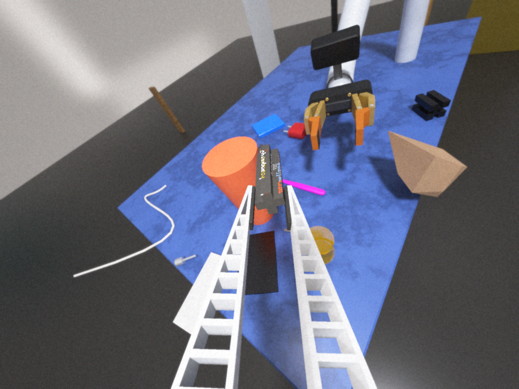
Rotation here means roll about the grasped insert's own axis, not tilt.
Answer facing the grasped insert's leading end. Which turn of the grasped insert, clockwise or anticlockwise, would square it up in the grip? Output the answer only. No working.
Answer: Anticlockwise
